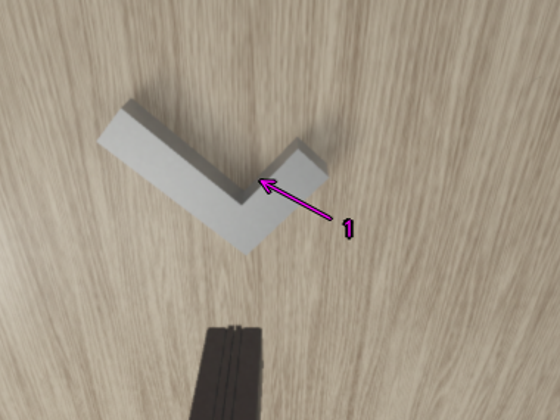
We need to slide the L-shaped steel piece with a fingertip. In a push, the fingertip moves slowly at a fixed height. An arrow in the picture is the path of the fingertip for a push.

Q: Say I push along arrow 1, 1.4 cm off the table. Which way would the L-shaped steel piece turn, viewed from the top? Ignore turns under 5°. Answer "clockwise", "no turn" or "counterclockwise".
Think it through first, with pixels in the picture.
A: The push goes from (330, 218) to (261, 181).
In the picture, it goes mostly left.
The center of mass is at (220, 182).
The push's line passes above the center of mass.
Pushing left, above the center of mass, turns it counterclockwise.
Answer: counterclockwise
